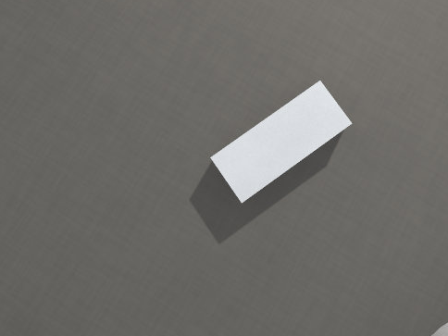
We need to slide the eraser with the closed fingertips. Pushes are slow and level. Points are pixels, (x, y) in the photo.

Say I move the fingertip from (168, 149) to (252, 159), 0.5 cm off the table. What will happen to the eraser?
It slides, and turns counterclockwise by about 30° (seen from above).

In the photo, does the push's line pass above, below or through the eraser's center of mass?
Below it

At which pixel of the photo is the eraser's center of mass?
(280, 141)

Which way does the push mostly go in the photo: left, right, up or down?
right
